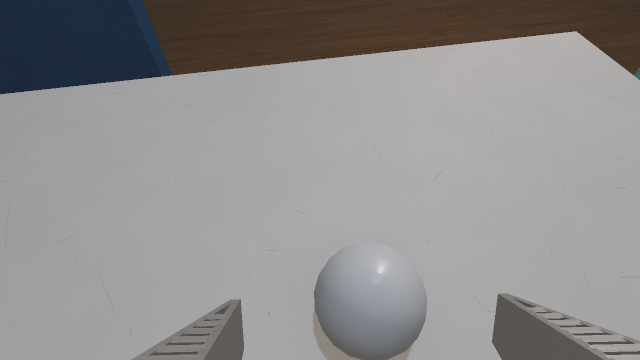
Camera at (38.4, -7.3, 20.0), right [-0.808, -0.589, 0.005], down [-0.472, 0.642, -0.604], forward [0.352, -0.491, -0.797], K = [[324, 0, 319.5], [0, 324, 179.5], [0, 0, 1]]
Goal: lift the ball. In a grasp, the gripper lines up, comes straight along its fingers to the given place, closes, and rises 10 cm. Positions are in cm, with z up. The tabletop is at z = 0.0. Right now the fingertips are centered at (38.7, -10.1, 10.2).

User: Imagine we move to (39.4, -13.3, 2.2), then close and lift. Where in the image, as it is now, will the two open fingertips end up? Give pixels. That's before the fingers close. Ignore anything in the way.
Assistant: (303, 301) and (436, 298)

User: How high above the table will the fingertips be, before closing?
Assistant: 2.2 cm

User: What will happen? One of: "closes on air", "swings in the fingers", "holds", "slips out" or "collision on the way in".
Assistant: holds

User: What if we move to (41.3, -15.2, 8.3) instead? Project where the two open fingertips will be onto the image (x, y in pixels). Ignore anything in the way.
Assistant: (290, 196) and (454, 194)

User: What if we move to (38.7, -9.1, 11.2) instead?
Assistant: (207, 346) and (500, 339)

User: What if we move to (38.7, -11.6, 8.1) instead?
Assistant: (283, 302) and (482, 298)

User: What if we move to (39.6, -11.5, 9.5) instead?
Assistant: (255, 275) and (470, 271)
